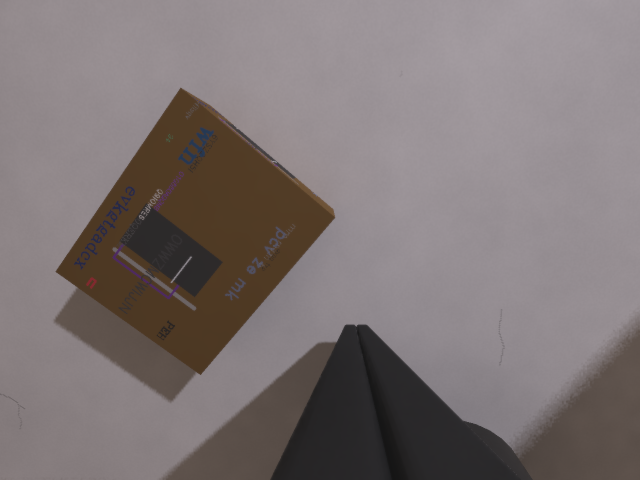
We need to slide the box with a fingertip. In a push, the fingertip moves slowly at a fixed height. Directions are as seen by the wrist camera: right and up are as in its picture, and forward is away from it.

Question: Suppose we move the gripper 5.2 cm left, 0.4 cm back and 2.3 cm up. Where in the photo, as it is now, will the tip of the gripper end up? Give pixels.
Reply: (206, 276)

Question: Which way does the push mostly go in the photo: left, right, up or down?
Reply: left

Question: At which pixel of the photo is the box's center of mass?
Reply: (205, 237)

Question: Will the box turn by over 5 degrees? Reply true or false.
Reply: true
